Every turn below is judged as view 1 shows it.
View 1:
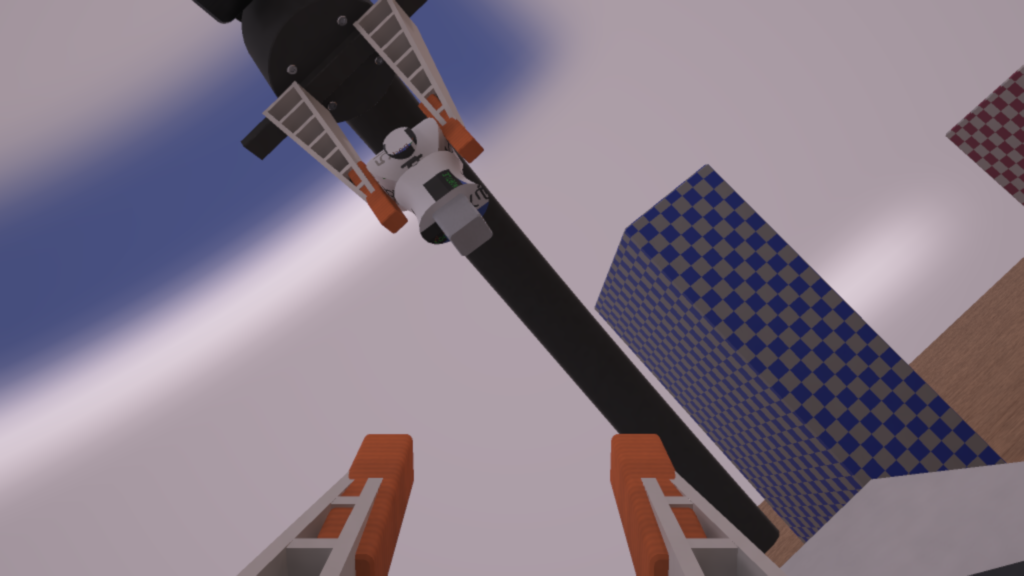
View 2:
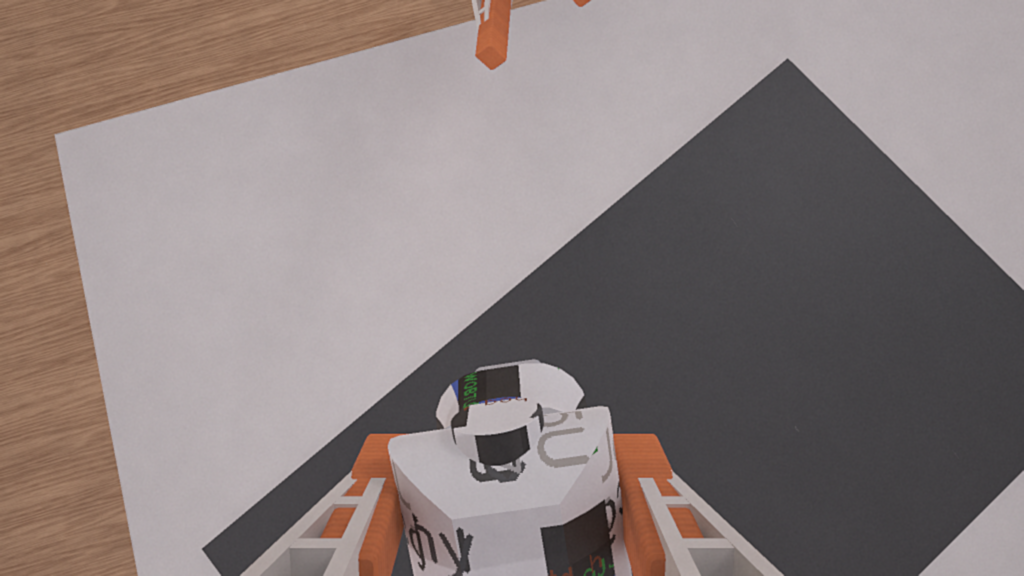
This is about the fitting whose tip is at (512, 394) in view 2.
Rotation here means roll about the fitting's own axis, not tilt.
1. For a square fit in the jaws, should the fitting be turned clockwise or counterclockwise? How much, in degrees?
Counterclockwise, 8.8°
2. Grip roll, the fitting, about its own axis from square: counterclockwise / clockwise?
Clockwise
